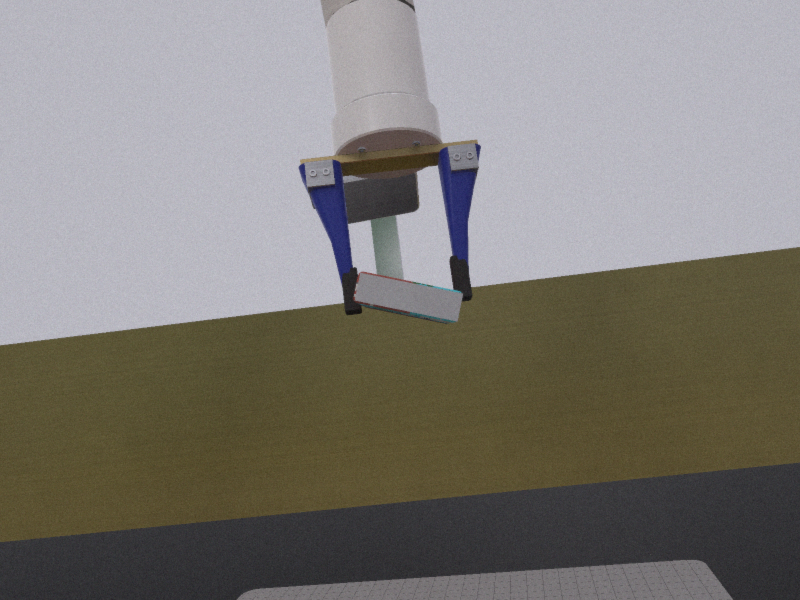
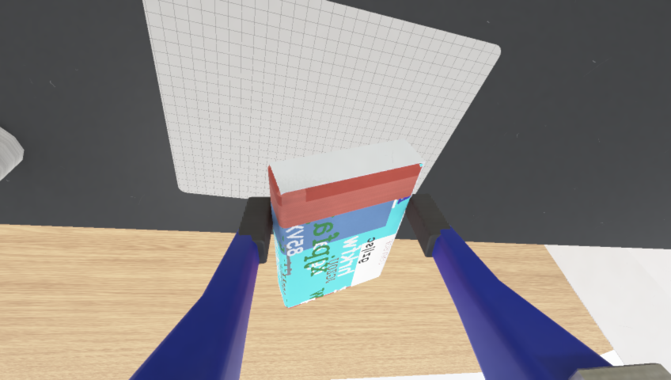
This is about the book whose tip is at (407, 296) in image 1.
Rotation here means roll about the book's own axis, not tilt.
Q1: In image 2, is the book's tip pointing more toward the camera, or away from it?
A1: Away

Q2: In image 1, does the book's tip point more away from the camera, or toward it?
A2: Toward

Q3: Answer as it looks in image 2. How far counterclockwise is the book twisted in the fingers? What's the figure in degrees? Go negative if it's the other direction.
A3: +18

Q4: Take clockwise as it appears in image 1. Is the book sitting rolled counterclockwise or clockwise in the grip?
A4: Clockwise

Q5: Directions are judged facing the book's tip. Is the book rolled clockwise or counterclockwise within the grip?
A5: Clockwise
